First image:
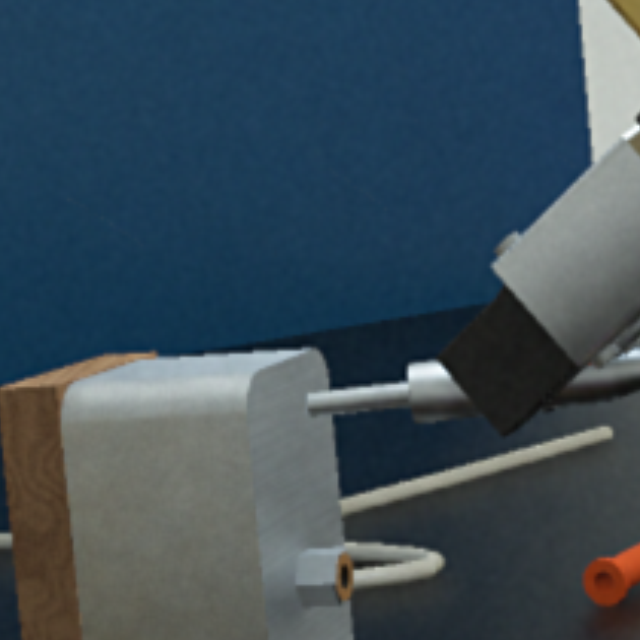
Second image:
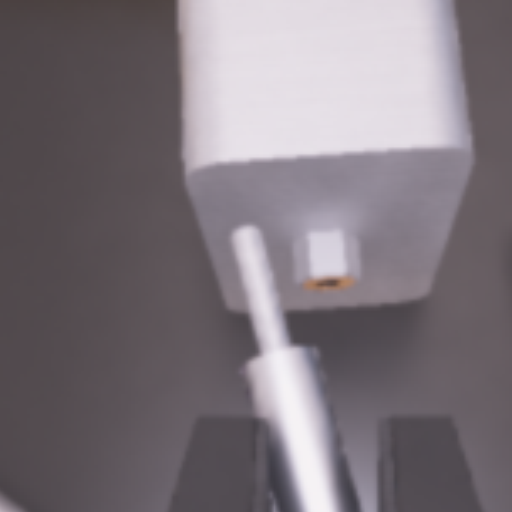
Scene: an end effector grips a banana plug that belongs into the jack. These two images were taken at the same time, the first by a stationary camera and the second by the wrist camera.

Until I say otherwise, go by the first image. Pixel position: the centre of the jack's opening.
[344, 576]
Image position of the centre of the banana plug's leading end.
[306, 405]
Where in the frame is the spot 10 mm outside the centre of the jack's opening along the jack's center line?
[399, 574]
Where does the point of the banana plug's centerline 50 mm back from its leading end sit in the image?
[604, 372]
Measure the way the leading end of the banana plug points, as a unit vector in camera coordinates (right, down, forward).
[-0.99, 0.11, 0.01]
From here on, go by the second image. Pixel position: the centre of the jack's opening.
[328, 283]
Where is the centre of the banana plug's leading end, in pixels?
[244, 230]
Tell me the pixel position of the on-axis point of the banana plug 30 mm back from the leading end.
[304, 453]
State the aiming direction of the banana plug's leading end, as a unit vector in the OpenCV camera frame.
[-0.26, -0.90, 0.35]
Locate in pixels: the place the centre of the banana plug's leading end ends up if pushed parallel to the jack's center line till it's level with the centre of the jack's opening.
[243, 227]
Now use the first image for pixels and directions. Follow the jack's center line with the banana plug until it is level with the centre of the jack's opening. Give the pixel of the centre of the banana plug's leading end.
[303, 405]
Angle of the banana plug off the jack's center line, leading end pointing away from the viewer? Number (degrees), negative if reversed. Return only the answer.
-10.7
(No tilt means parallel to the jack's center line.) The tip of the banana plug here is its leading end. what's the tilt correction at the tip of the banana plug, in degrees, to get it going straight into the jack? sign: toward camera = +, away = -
-10.7°
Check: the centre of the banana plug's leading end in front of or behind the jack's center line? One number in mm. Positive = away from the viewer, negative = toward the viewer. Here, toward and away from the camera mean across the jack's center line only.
-17.0
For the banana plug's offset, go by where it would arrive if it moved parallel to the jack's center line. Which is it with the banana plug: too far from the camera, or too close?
Too close to the camera, 17.0 mm.
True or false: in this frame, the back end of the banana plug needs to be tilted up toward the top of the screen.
False
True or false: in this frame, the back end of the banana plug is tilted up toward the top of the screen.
True
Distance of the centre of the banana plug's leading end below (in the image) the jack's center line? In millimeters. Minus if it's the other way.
-29.0
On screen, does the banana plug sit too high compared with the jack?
Yes
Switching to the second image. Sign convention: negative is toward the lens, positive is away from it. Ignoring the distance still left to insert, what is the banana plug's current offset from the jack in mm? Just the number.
-31.5
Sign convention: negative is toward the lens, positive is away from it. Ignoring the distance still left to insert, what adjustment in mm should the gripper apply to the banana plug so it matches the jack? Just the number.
31.5
